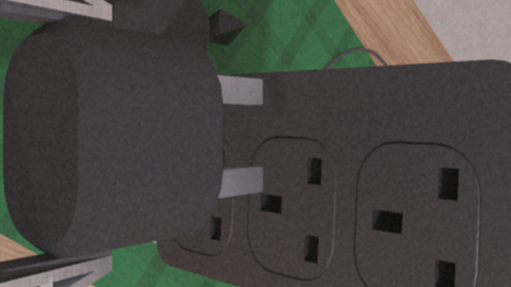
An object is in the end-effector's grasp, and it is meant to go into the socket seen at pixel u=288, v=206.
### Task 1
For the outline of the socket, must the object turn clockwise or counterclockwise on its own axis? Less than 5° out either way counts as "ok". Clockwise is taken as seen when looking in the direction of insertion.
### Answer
ok
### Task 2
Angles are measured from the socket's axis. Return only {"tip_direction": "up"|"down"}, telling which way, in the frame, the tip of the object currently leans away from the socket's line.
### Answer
{"tip_direction": "up"}
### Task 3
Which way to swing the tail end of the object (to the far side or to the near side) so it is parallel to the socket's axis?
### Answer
far side
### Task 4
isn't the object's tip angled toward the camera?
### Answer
no
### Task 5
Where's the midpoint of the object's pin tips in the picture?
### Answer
x=233, y=135
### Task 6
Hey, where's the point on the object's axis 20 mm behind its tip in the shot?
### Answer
x=167, y=136
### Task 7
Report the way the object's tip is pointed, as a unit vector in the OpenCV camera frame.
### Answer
[0.58, 0.00, 0.82]
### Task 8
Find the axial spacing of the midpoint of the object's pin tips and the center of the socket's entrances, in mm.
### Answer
21.4
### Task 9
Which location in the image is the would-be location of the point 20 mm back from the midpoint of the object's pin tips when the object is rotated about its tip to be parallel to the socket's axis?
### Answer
x=166, y=132
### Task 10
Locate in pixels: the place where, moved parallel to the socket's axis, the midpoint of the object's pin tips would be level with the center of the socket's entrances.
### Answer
x=290, y=137
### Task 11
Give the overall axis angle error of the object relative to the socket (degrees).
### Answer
3
